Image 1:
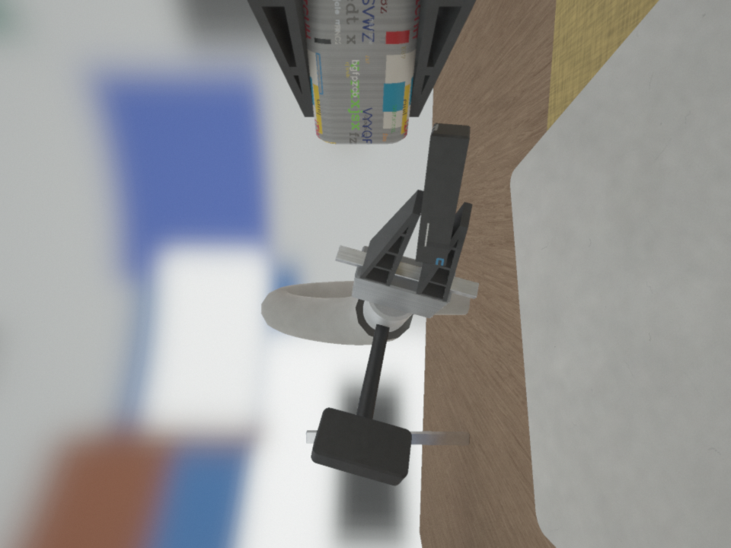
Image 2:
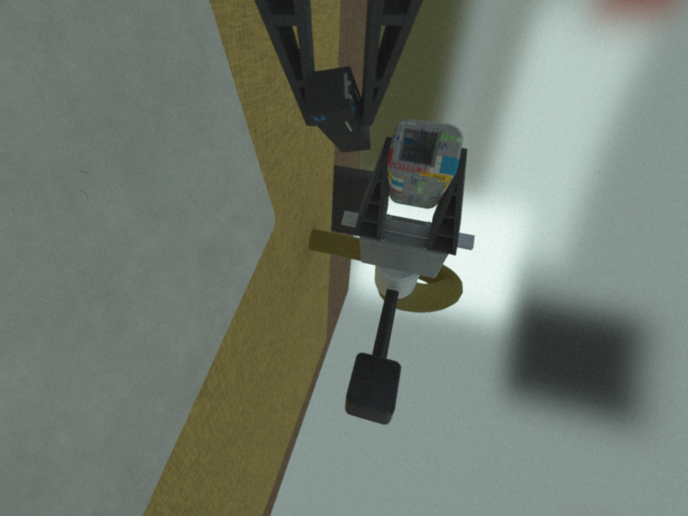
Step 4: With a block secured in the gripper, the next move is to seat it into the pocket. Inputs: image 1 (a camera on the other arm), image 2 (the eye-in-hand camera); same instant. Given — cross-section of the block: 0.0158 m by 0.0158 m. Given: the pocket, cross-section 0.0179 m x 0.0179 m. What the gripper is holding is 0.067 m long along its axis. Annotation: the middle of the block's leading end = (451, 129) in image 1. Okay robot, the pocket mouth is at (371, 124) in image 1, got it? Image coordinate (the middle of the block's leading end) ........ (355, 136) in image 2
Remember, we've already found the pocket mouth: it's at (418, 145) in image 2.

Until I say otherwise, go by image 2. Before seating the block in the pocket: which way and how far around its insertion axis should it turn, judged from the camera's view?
clockwise 14°

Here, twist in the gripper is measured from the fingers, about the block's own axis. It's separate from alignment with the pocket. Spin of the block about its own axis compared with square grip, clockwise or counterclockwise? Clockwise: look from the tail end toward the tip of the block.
Counterclockwise

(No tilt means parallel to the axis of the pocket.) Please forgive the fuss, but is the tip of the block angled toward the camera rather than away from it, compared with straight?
No

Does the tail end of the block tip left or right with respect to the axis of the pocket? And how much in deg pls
Left, 2°

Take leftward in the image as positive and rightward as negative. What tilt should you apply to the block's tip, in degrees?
2°

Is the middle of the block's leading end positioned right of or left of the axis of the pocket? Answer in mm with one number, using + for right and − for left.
-33

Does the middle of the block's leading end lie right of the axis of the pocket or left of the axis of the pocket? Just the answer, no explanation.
Left

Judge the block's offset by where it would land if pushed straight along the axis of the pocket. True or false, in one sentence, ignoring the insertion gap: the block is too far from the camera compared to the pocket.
True, it is too far from the camera.

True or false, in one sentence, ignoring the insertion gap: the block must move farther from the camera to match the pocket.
False, it must not move farther from the camera.
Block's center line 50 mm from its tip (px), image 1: (435, 229)
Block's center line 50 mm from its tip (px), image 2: (338, 106)
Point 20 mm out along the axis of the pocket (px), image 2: (421, 128)
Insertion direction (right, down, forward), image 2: [0.15, 0.08, 0.99]
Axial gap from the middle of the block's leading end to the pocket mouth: 2 mm
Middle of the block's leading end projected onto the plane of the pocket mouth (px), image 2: (355, 137)
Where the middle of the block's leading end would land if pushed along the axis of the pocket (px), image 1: (452, 125)

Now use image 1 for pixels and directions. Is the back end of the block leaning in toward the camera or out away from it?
toward

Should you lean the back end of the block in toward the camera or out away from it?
away
